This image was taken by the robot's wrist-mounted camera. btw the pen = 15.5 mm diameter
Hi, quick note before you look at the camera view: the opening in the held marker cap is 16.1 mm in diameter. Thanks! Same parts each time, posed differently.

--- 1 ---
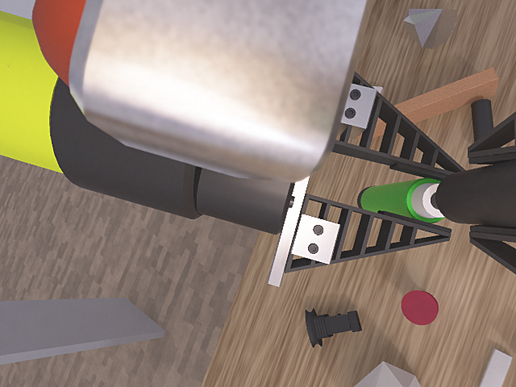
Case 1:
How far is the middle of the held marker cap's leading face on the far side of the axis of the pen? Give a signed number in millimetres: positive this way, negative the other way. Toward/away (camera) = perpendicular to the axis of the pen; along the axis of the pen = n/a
-1
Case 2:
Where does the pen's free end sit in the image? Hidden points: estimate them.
(448, 200)
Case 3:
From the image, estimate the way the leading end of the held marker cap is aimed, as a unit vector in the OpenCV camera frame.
[0.06, 0.05, 1.00]

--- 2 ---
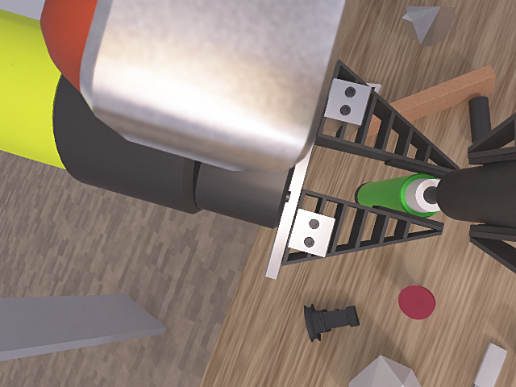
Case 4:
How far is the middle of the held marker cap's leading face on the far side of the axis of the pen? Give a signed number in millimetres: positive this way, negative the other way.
0
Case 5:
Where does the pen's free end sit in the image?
(440, 195)
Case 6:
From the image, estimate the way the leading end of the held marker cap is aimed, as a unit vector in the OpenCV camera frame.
[0.06, 0.01, 1.00]

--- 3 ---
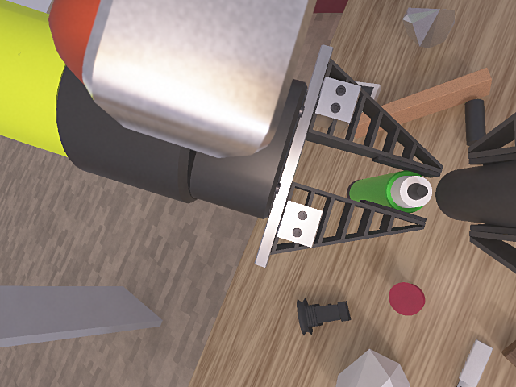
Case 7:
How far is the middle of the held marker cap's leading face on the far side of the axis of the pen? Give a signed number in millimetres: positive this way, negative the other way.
+4
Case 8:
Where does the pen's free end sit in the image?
(422, 191)
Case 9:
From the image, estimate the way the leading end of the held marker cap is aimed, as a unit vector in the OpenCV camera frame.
[0.06, 0.01, 1.00]

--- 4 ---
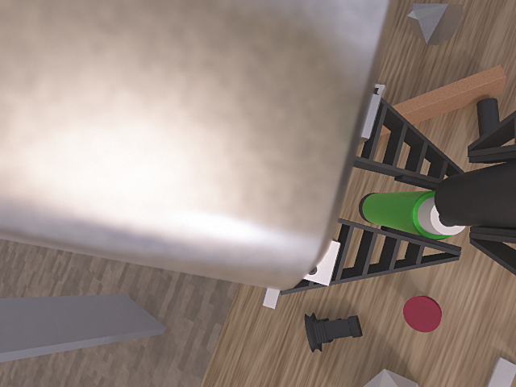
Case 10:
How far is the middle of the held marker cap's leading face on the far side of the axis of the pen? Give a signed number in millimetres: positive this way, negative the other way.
0
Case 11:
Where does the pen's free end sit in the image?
(458, 217)
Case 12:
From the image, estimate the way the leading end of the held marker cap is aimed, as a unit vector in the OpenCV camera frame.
[0.02, 0.09, 1.00]

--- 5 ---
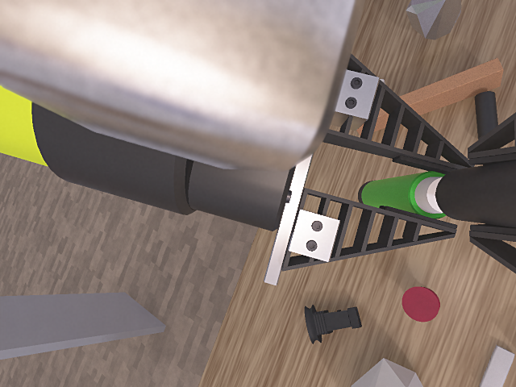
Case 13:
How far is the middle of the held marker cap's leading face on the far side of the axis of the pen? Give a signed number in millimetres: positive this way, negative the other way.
0
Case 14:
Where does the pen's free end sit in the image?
(454, 194)
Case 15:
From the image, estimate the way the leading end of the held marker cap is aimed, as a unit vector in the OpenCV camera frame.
[0.06, 0.01, 1.00]

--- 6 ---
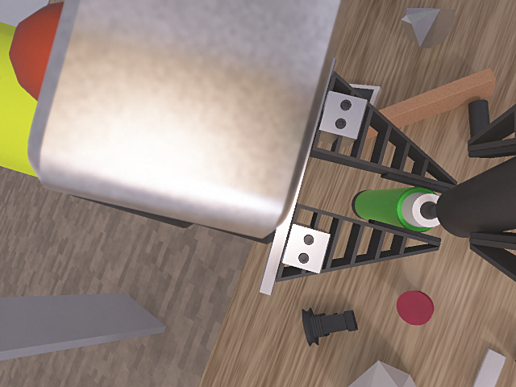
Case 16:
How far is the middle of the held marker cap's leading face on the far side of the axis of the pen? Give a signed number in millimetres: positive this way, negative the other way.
+2
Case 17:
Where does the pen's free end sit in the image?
(437, 211)
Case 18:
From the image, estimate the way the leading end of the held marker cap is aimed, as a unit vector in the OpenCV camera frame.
[0.05, 0.24, 0.97]
